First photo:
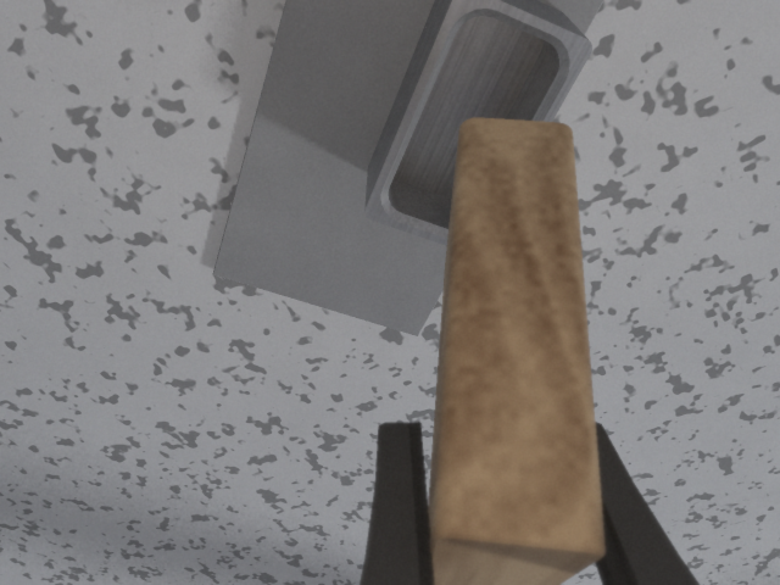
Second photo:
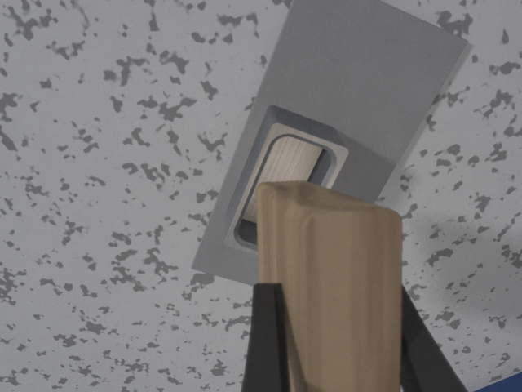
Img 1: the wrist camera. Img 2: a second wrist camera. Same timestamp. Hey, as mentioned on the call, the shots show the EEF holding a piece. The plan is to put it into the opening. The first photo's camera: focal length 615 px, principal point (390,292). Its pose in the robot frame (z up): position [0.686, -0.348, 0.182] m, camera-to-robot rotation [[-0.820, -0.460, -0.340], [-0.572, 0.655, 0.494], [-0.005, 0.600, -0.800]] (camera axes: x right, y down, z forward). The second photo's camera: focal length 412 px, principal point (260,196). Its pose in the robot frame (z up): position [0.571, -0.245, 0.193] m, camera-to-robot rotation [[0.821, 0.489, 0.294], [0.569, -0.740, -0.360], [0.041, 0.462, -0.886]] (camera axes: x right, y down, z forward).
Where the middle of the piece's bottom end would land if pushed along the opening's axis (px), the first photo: (479,138)
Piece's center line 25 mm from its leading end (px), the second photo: (300,266)
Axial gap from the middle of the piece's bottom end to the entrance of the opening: 37.1 mm
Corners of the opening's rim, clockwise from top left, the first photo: (468,8), (571,53), (469,239), (381,209)
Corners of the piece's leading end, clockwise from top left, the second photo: (256,183), (309,181), (311,307), (260,312)
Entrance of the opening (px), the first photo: (468,137)
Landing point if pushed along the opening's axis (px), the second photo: (277,199)
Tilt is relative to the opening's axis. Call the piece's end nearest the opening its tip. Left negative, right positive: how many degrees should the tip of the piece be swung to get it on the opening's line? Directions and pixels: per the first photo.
-12°
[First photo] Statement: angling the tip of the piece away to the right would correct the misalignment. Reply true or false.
false
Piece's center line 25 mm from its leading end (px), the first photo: (498,311)
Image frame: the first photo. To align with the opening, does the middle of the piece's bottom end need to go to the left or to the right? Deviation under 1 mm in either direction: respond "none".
Left
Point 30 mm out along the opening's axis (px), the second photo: (290,236)
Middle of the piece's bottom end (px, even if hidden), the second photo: (284,247)
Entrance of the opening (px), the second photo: (283,199)
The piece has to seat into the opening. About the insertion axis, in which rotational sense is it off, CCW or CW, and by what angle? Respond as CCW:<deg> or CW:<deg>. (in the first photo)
CCW:21
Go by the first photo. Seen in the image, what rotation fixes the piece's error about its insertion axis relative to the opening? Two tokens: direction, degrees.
clockwise 21
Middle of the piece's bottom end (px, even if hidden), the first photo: (499,208)
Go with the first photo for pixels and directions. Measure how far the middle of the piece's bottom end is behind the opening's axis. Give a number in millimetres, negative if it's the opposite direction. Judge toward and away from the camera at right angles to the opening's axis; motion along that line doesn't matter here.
0.9
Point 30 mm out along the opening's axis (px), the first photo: (482,192)
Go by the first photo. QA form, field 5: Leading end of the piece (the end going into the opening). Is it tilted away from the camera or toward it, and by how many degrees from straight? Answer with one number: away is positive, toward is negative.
-18°
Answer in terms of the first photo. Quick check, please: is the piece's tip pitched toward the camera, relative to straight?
Yes
